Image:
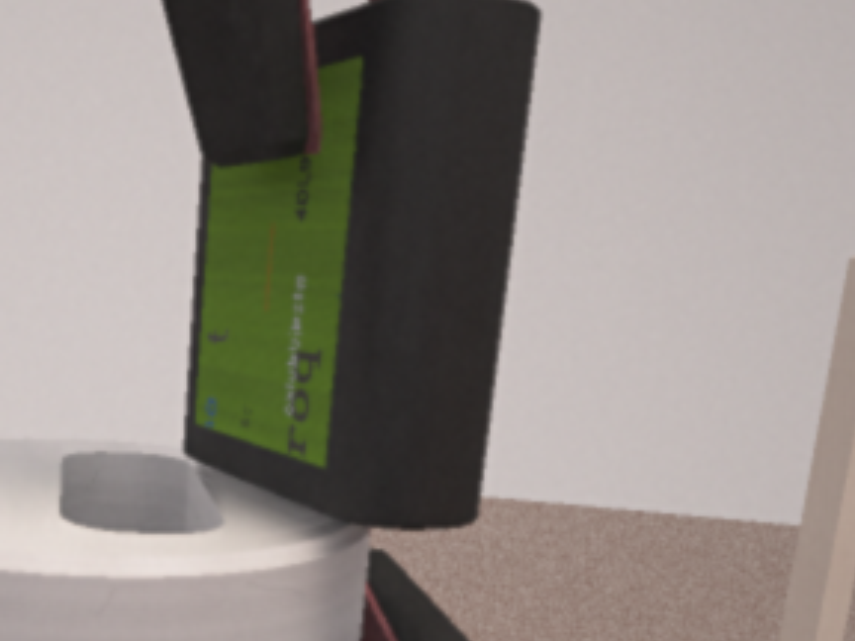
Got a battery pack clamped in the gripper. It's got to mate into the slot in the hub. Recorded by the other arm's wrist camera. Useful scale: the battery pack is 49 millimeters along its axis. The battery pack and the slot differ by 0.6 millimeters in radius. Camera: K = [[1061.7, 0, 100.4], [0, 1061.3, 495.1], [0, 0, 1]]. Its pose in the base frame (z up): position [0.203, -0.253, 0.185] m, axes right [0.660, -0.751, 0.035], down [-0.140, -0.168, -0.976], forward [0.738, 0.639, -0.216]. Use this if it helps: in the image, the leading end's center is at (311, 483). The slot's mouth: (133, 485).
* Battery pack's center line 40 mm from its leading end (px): (343, 129)
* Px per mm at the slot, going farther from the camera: 1.8
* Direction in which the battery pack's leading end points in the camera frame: [-0.05, 0.98, 0.21]
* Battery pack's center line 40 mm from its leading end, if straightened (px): (343, 129)
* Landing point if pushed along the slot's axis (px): (309, 504)
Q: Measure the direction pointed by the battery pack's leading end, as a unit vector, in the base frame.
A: [-0.01, 0.01, -1.00]
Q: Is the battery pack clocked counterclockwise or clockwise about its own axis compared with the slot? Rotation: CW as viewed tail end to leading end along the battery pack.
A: Counterclockwise
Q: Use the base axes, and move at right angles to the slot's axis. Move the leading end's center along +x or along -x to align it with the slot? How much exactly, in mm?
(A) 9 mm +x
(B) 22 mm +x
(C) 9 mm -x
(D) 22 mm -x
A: C
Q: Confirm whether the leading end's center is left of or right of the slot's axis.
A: Right
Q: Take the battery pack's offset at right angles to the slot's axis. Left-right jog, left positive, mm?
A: 21 mm
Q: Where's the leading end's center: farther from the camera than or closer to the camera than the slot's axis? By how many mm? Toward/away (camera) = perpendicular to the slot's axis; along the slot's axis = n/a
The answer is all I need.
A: Closer, 4 mm
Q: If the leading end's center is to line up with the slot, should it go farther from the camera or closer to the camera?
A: Farther
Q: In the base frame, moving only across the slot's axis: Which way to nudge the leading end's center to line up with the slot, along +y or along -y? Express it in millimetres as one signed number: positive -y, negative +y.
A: -20
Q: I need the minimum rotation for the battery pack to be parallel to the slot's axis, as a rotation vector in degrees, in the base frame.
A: [0, 0, 0]
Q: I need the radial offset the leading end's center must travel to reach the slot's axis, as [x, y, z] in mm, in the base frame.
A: [-9.1, 19.7, 0.2]
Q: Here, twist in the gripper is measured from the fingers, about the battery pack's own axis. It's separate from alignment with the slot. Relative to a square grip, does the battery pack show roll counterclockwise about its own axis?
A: No
